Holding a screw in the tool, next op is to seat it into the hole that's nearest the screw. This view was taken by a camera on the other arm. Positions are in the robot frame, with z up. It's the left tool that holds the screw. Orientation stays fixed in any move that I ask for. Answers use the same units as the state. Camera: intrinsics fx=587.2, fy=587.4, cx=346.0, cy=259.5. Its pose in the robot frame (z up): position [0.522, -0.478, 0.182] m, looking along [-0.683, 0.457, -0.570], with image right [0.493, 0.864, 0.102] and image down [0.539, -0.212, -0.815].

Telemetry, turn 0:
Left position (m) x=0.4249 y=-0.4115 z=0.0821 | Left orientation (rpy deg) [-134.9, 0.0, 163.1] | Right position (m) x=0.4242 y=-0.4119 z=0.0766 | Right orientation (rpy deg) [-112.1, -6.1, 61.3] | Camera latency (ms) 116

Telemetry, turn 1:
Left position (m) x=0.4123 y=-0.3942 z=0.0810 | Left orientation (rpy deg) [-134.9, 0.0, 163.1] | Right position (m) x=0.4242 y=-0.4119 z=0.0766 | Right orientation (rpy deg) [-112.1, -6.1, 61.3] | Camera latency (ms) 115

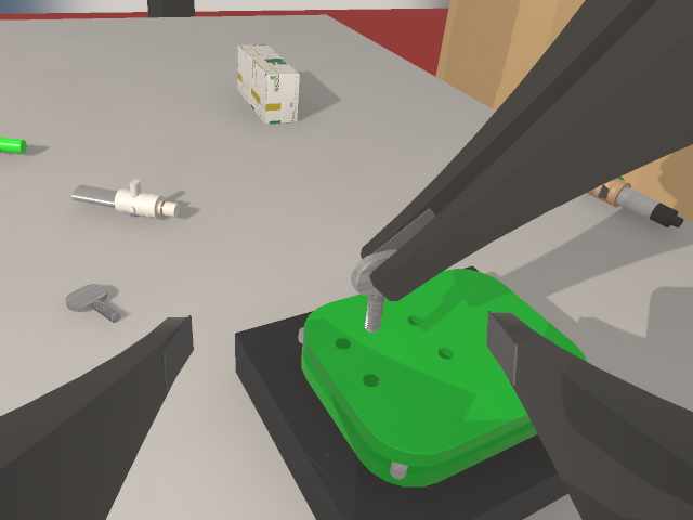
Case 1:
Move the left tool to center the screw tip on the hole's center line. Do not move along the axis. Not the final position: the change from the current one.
x=0.0008 y=0.0027 z=0.0000

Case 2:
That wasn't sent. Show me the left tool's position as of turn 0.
x=0.4249 y=-0.4115 z=0.0821

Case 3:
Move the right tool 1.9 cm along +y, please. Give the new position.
x=0.4242 y=-0.3929 z=0.0766
